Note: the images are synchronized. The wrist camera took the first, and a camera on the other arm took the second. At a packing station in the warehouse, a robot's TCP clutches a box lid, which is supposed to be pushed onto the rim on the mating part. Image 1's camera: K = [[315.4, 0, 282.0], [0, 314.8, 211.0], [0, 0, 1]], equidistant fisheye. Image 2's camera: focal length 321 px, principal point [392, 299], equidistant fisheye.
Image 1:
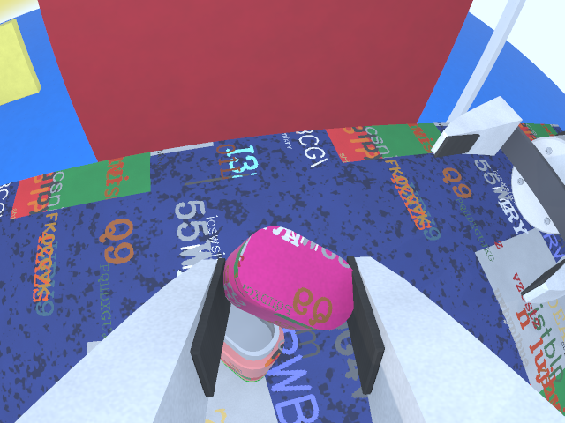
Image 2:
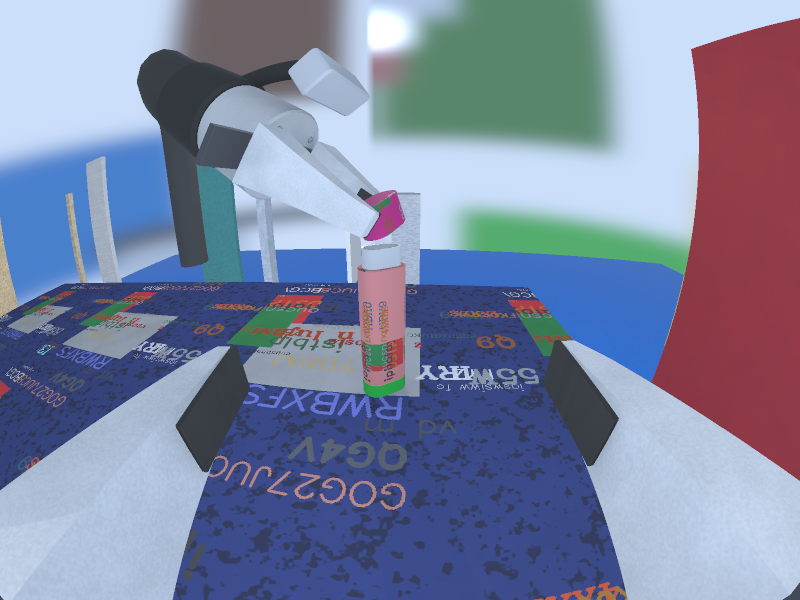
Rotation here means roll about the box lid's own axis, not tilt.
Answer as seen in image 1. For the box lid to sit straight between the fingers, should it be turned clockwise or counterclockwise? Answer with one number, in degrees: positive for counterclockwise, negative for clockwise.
23

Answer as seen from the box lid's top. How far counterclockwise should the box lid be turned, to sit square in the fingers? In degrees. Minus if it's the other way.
23

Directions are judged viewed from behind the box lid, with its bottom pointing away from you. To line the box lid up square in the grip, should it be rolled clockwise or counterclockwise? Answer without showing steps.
Counterclockwise

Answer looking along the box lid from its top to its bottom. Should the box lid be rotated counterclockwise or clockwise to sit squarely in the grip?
Counterclockwise
